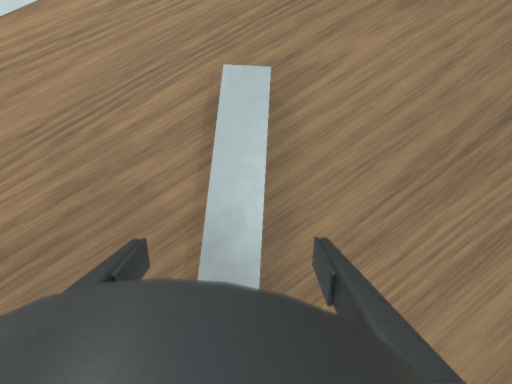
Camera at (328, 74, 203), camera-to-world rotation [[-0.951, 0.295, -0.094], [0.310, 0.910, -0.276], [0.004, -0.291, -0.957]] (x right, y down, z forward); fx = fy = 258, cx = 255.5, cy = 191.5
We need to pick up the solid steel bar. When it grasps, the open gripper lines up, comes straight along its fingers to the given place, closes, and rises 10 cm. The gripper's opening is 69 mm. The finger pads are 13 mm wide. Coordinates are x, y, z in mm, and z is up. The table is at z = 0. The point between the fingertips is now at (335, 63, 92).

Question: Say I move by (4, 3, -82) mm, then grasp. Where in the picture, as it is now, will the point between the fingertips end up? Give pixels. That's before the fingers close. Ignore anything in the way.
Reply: (237, 265)

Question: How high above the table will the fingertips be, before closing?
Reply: 10 mm

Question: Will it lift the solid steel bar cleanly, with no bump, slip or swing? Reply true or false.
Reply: false

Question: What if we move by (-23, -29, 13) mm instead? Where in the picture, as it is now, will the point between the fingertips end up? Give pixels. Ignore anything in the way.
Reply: (262, 162)

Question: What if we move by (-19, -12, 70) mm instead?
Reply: (279, 128)

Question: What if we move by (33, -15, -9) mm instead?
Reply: (154, 242)

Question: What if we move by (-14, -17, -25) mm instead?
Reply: (251, 215)

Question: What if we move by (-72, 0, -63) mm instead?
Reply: (341, 224)

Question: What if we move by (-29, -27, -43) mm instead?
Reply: (270, 199)

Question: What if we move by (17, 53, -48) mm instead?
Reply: (236, 364)
